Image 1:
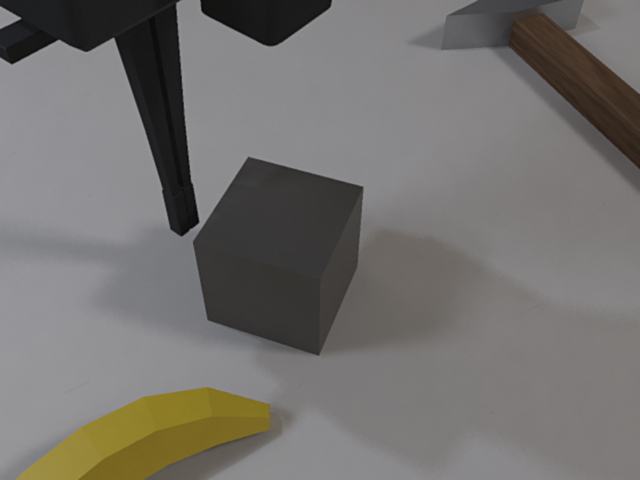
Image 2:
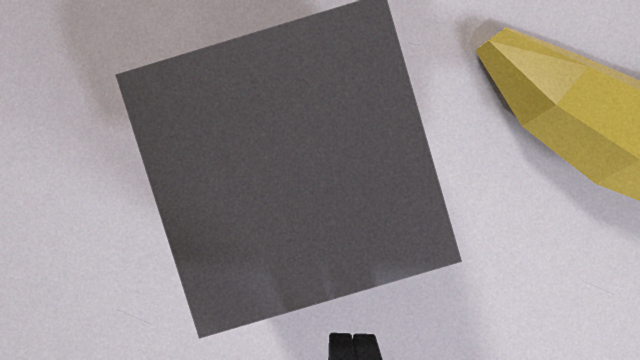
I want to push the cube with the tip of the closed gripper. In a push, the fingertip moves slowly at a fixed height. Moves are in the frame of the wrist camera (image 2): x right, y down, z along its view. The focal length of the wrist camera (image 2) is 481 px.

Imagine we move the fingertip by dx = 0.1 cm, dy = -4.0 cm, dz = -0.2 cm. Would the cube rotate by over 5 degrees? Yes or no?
Yes
